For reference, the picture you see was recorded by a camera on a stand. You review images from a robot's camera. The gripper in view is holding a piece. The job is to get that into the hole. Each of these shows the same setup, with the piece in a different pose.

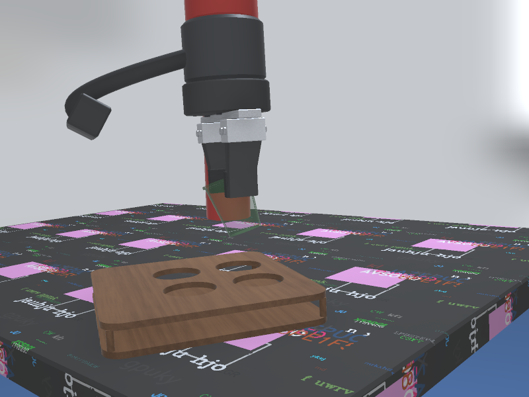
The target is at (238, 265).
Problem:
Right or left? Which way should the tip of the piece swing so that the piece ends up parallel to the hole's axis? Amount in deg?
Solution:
Left, 17°
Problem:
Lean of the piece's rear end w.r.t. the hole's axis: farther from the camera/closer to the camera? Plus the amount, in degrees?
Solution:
Farther, 7°
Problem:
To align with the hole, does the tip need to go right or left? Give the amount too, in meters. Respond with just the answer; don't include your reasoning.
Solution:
Left, 0.0074 m

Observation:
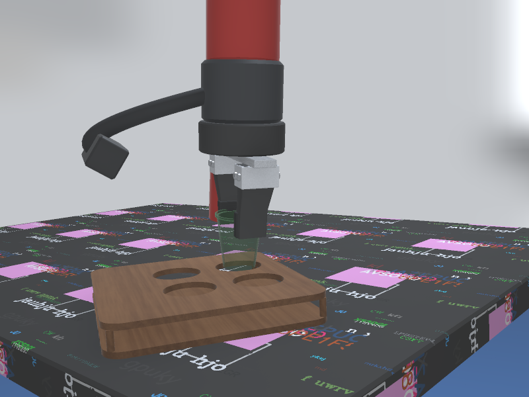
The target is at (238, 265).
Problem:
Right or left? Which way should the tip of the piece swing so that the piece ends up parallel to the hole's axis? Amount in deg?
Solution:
Right, 3°
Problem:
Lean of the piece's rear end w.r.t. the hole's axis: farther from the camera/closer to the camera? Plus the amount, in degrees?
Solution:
Closer, 6°
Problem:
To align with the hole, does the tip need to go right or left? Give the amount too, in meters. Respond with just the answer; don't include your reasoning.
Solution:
Left, 0.0008 m

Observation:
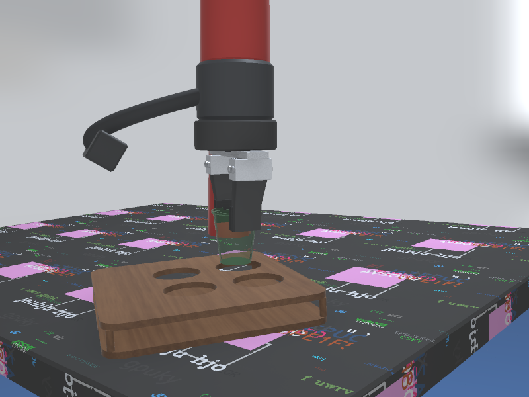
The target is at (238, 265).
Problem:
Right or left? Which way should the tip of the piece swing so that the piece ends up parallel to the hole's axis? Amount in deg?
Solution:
Right, 2°
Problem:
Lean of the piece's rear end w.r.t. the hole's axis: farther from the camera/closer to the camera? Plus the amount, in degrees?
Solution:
Closer, 1°
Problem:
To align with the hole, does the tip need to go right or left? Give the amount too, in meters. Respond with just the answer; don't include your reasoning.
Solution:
Right, 0.0020 m

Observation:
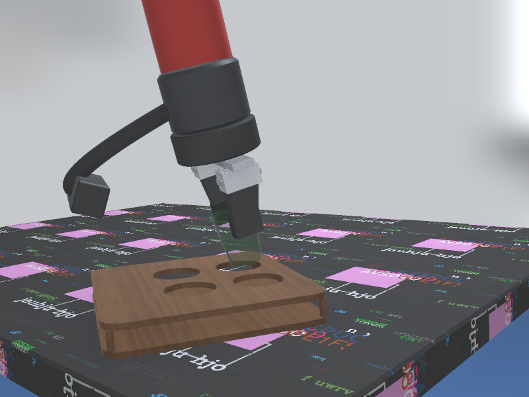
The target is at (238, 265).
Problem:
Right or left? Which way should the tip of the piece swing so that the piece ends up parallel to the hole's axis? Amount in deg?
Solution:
Left, 11°
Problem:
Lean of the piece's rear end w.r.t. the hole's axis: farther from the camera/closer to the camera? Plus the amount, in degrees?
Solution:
Closer, 10°
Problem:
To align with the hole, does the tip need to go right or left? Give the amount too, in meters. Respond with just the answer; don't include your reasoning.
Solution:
Left, 0.0070 m
